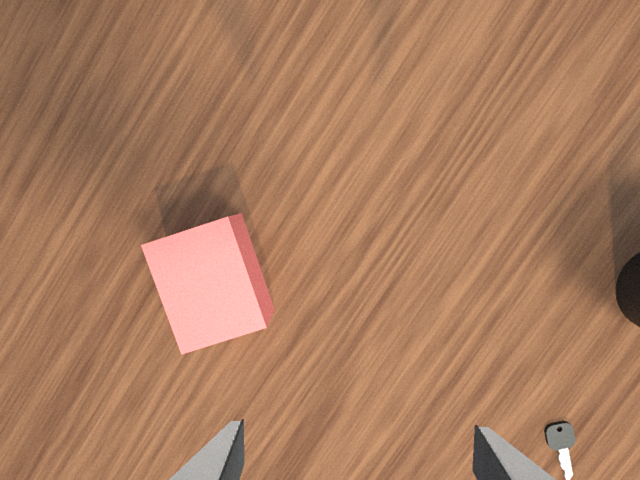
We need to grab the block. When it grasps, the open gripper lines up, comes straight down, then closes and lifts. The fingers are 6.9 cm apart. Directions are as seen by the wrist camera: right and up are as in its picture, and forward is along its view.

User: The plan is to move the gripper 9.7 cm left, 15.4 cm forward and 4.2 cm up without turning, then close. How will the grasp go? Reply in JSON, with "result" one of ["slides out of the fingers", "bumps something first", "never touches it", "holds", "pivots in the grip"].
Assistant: {"result": "bumps something first"}
